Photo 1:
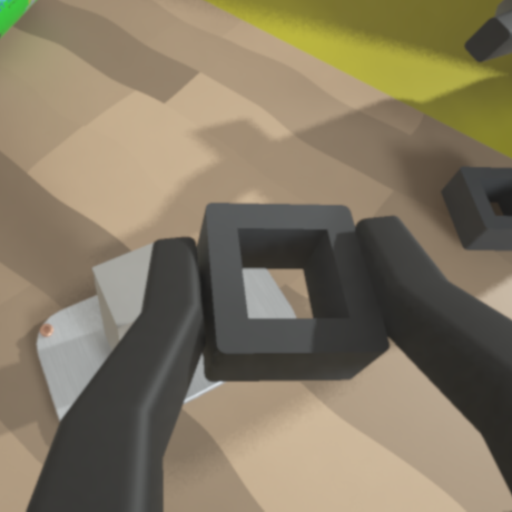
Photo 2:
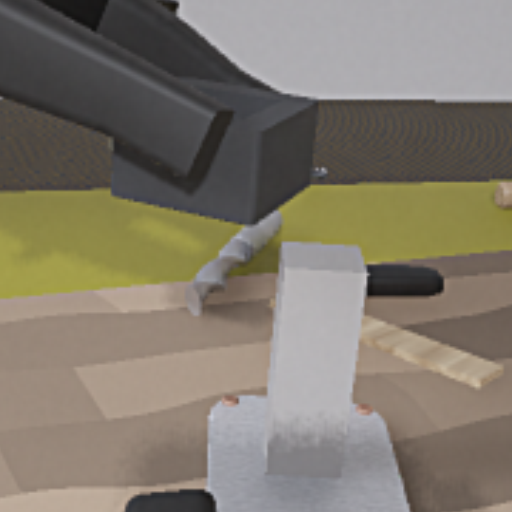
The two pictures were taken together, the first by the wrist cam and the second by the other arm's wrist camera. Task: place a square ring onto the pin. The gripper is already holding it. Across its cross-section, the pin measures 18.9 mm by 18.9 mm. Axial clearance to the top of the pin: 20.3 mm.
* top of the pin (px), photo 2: [323, 256]
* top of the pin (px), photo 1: [136, 282]
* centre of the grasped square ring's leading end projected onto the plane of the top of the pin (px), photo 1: [253, 337]
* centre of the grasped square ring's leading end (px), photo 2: [213, 190]

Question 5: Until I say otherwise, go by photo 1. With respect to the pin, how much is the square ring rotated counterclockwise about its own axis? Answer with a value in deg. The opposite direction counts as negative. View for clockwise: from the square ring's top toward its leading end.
-24

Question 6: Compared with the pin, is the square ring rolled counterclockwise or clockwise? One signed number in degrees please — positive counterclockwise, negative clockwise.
-24
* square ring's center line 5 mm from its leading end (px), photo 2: [215, 167]

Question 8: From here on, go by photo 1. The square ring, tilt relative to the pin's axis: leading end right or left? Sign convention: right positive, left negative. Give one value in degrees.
-2

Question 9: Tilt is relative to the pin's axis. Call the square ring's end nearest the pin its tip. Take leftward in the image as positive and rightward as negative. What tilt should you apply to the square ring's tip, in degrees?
-2°
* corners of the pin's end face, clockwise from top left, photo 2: [281, 241], [358, 246], [367, 273], [285, 267]
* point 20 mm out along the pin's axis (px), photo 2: [332, 173]
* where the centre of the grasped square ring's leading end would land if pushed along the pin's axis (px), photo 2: [207, 281]
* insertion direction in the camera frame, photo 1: [-0.05, 0.60, 0.80]
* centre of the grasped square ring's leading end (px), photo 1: [269, 307]

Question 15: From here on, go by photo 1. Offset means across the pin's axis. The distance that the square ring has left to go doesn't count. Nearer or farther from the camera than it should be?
nearer

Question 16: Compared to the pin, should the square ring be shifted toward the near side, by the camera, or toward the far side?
Toward the far side, 7.7 mm.
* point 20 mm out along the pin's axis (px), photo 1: [135, 248]

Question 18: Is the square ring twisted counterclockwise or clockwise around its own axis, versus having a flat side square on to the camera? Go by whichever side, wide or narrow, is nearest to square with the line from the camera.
counterclockwise
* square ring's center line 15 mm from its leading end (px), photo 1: [286, 278]

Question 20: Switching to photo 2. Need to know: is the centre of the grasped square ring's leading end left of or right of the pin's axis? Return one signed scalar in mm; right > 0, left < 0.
-25.3

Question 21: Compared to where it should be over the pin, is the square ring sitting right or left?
left
